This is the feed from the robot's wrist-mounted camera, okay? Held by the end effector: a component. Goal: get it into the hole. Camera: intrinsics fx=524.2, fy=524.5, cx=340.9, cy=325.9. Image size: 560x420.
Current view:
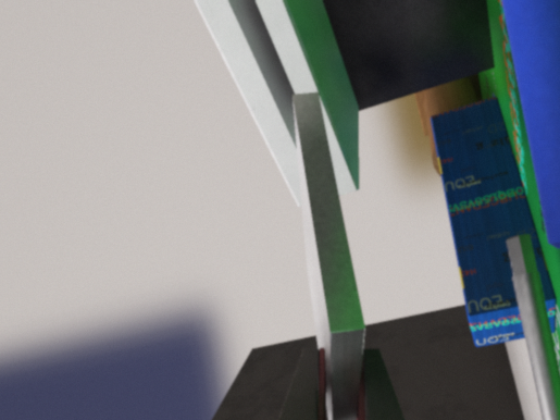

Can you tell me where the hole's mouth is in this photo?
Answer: [268, 62]
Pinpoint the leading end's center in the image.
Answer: [311, 199]
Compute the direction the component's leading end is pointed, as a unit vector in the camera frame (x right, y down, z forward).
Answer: [-0.15, -0.85, 0.50]
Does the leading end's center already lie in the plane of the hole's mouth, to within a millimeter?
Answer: No
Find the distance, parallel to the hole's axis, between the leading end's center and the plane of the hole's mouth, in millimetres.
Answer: 23.8 mm
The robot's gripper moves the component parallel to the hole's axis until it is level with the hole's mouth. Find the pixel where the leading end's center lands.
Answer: [315, 152]
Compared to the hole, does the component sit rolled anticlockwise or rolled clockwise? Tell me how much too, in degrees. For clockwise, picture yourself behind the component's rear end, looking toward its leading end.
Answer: 19° clockwise
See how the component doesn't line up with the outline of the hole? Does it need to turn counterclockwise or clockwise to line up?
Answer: counterclockwise
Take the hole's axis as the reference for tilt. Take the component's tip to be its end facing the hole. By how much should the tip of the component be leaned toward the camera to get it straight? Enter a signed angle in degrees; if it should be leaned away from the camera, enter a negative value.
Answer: -7°
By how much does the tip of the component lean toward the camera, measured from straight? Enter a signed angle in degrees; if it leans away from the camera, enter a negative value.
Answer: 7°
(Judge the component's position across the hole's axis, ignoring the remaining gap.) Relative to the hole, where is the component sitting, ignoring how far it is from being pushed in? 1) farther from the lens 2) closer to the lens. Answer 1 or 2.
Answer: 1
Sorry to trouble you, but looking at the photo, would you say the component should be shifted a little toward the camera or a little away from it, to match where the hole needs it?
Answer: toward
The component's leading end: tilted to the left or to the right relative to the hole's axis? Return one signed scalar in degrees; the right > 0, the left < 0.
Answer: -11
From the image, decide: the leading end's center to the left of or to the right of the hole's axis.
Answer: Right
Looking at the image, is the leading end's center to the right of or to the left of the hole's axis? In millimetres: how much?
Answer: 17.1 mm right
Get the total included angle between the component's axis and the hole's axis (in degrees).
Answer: 13
